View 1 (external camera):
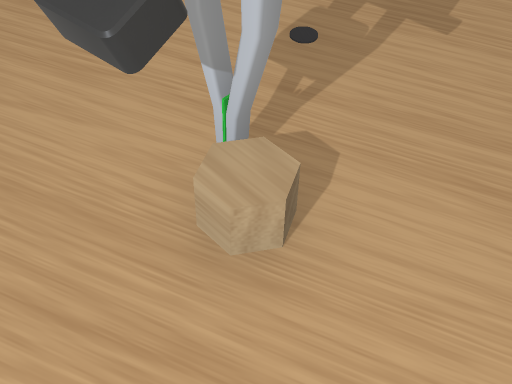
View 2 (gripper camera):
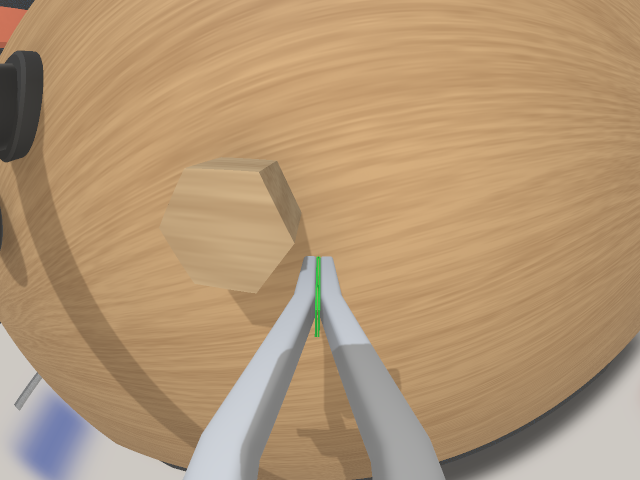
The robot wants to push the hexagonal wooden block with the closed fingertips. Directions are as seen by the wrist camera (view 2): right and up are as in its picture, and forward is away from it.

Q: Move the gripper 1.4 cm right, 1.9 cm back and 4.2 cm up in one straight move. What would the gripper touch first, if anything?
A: Nothing

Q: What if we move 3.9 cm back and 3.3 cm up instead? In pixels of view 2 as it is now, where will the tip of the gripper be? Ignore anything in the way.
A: (317, 173)
